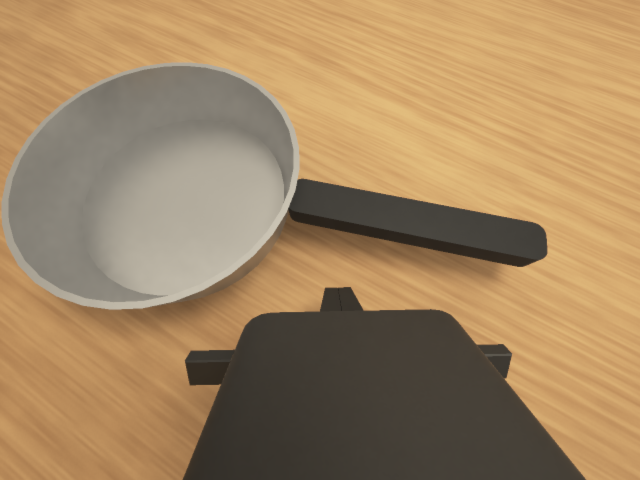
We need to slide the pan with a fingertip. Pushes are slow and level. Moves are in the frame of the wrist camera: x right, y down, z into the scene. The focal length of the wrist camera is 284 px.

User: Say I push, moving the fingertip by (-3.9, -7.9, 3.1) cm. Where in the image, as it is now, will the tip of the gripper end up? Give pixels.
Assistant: (273, 161)

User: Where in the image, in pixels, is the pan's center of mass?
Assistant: (192, 191)

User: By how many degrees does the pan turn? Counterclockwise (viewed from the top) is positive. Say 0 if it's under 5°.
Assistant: 22

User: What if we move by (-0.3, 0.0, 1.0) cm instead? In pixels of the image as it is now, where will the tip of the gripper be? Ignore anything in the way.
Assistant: (332, 290)
